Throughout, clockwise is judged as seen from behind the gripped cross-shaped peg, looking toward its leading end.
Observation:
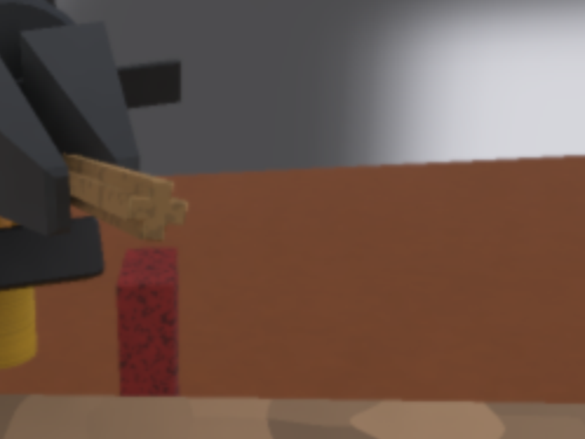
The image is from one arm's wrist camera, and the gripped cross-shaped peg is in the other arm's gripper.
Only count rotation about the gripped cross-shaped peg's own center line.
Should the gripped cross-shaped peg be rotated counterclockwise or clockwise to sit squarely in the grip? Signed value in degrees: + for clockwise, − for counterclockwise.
13
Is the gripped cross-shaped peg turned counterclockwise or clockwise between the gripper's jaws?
counterclockwise
